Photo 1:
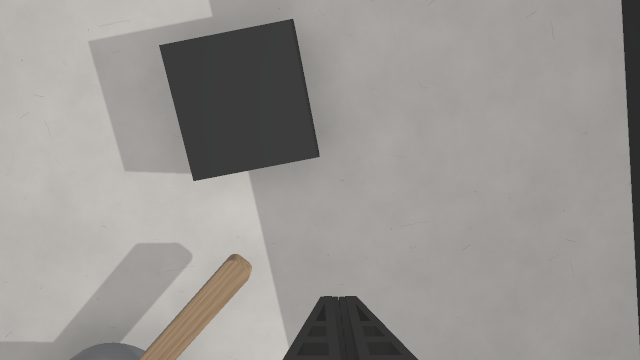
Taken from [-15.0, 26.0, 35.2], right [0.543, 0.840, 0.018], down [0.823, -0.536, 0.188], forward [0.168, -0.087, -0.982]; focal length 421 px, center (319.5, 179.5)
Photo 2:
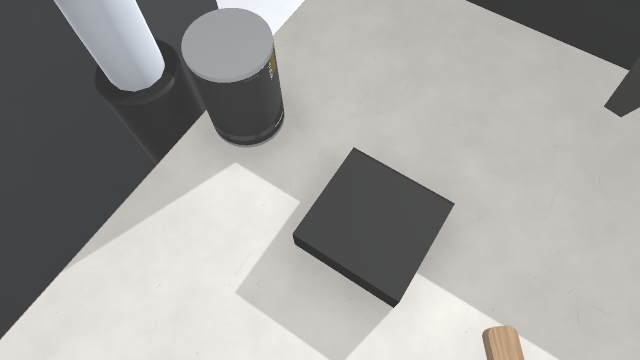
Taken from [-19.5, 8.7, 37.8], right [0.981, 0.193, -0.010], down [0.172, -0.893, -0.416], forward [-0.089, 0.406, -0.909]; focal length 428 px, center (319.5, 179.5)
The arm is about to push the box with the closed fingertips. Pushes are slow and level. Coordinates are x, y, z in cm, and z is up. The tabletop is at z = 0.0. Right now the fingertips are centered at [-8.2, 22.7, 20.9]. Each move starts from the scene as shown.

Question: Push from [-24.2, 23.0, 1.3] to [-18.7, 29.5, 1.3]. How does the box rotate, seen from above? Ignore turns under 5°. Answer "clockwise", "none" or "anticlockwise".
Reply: clockwise

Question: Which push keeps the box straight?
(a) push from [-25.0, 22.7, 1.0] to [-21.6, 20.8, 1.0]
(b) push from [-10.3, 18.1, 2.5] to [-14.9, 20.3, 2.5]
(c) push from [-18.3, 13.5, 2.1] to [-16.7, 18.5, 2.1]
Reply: (b)

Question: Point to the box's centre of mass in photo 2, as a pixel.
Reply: [372, 224]

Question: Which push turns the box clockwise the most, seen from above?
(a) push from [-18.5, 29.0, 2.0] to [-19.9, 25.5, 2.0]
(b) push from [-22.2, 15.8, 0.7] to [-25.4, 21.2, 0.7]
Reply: (b)

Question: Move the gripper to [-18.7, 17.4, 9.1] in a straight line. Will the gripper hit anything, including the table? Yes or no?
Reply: No

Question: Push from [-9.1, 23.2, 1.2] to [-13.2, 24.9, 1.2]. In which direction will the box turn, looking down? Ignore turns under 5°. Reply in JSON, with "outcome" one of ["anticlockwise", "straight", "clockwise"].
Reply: {"outcome": "anticlockwise"}

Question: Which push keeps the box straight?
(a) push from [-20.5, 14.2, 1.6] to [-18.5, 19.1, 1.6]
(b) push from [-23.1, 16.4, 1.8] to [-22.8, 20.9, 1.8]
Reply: (a)

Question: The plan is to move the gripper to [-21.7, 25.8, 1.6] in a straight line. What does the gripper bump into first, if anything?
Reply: The box

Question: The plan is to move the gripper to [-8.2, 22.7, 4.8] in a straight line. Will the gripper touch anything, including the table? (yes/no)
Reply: no
